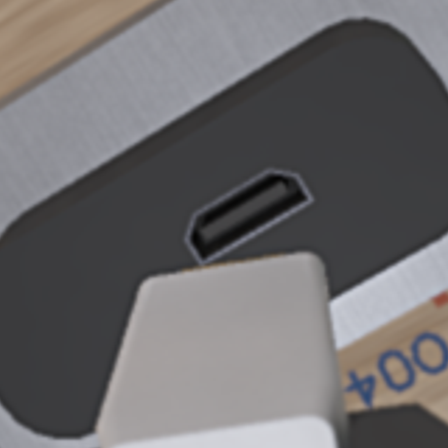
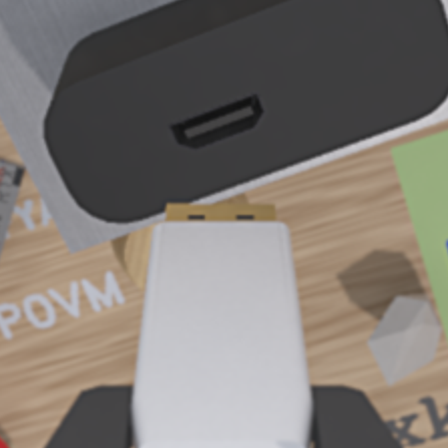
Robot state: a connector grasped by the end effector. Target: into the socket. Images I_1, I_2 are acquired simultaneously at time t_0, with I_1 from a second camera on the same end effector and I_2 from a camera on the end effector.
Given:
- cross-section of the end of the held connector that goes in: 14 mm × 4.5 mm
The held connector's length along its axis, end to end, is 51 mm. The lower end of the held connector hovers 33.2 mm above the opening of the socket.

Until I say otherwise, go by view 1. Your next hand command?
Twist the connector 21 degrees anticlockwise, as seen from its rear end. Then push it straight in.
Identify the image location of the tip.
[237, 283]
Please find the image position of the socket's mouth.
[243, 212]
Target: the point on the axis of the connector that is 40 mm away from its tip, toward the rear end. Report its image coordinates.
[227, 426]
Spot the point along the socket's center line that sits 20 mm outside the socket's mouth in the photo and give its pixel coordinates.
[239, 252]
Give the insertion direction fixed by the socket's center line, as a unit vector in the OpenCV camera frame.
[0.08, -0.29, 0.95]
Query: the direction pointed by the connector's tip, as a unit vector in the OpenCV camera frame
[0.07, -0.29, 0.95]
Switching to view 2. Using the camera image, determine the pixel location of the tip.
[220, 218]
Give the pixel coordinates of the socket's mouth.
[219, 124]
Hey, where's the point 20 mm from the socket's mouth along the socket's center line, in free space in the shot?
[220, 175]
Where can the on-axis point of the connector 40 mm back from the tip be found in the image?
[222, 400]
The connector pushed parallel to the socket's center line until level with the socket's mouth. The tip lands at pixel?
[217, 124]
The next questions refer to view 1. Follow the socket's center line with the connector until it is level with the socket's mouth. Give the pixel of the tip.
[245, 211]
